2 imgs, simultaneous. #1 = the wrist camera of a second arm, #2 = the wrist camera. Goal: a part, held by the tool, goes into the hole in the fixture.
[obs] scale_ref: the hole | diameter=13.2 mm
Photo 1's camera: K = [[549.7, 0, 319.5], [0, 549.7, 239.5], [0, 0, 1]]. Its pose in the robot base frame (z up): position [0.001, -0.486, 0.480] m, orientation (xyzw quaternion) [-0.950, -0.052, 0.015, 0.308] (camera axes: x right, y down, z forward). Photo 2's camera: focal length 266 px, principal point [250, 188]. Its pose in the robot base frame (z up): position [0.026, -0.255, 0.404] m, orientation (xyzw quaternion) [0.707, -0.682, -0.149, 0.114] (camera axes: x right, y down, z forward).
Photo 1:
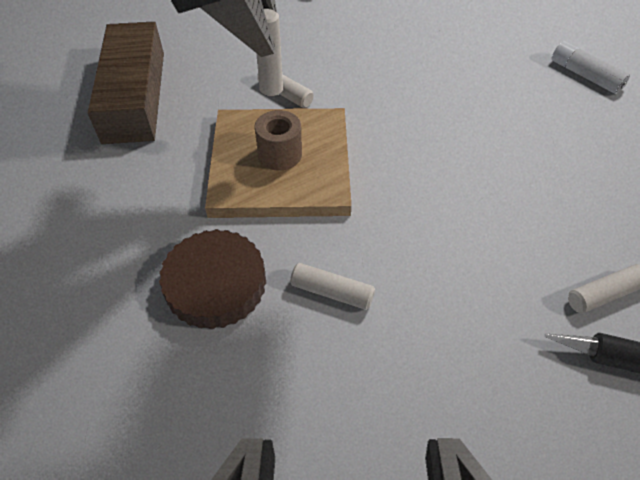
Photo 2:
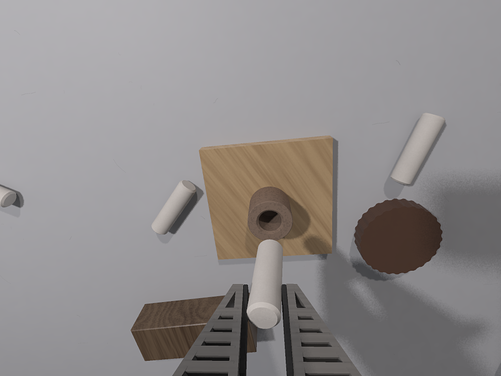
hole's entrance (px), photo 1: [277, 125]
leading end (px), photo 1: [271, 90]
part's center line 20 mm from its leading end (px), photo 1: [268, 55]
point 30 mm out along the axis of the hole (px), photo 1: [274, 80]
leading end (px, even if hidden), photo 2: [270, 248]
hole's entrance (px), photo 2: [270, 222]
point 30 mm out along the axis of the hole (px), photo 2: [271, 253]
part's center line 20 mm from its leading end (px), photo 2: [267, 276]
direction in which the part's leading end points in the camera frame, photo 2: [0.13, -0.37, 0.92]
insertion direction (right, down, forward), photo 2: [0.05, -0.36, 0.93]
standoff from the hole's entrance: 23.6 mm
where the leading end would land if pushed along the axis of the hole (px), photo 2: [269, 225]
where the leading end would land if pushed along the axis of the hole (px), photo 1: [274, 124]
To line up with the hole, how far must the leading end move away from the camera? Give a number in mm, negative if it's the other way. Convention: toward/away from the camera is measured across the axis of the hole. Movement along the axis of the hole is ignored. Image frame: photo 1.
-0.5
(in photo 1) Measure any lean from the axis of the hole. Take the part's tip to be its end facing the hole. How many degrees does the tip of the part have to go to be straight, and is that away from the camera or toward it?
4°, away from the camera
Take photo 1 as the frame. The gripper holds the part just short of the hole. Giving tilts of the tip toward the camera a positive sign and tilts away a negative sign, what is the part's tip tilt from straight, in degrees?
+4°
